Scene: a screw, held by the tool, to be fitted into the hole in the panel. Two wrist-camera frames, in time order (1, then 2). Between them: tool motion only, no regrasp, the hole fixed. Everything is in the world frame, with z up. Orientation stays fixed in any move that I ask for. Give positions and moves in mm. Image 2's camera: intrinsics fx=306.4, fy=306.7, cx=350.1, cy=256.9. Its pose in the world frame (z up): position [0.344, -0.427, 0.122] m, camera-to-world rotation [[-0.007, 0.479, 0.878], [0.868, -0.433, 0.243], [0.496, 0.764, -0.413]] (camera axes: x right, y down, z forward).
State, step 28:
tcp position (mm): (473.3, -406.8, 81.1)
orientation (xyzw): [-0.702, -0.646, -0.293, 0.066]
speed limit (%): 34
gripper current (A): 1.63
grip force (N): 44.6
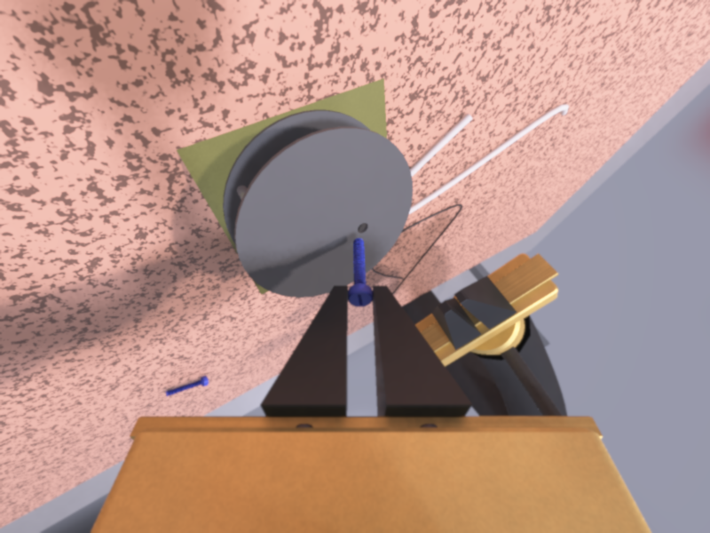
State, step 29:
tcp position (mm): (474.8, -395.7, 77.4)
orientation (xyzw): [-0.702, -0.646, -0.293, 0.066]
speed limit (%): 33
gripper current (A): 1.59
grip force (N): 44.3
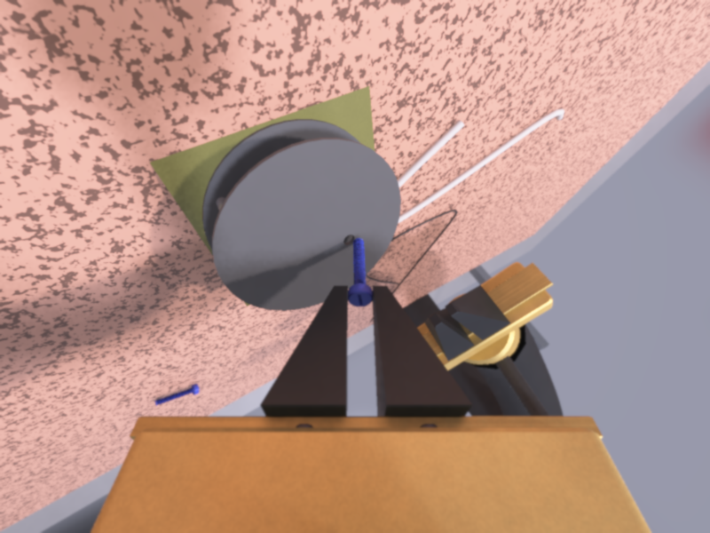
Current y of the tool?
-395.7
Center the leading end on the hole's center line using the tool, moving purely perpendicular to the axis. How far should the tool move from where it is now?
(-1.3, -4.0, -0.4)
